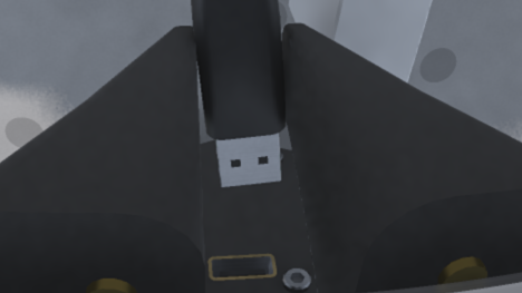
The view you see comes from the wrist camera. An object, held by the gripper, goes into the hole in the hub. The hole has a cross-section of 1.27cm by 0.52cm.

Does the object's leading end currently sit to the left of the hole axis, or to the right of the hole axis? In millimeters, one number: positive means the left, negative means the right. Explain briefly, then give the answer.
Leading end at (250, 178), hole at (242, 267)
Gap along the axis ≈ 18.3 mm
Pushed straight in, it lands at (246, 239)
Its miss has a component of 3.1 px to the right
Scale that way ≈ 4.66 px/mm
Offset = 3.1 / 4.66 = 0.7 mm
=> -0.7
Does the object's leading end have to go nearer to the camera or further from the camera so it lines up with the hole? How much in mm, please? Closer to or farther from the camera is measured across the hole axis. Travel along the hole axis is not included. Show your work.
Leading end at (250, 178), hole at (242, 267)
Gap along the axis ≈ 18.3 mm
Pushed straight in, it lands at (246, 239)
Its miss has a component of 27.3 px further from the camera
Scale that way ≈ 3.44 px/mm
Offset = 27.3 / 3.44 = 7.9 mm
=> 7.9 mm nearer
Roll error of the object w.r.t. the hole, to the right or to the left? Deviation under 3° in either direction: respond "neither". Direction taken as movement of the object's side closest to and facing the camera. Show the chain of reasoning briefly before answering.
Across its leading end, its midline runs from (220, 181) to (280, 174)
Matched to the hole, that would run from (220, 181) to (279, 174)
So it's rolled about 1° to the left
=> neither
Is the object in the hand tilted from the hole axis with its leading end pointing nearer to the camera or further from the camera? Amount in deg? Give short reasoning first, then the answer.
If it were straight, the object would be seen about 48° from end-on
It's seen about 53° from end-on
Its rear end leans 53 - 48 = 5° further from the camera, so its leading end points nearer to the camera
=> 5° nearer
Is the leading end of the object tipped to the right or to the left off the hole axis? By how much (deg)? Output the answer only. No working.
6° right
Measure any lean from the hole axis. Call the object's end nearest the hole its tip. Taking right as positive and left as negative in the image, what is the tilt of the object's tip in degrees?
6°
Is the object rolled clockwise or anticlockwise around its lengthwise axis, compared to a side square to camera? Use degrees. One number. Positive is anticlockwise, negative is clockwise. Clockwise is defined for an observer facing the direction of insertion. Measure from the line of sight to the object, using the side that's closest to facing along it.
2
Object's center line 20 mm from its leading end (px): (243, 91)
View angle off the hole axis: 40°
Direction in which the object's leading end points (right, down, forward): [0.13, 0.90, 0.42]
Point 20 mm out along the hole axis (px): (245, 199)
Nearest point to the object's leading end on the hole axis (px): (245, 205)
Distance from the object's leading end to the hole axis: 8.0 mm
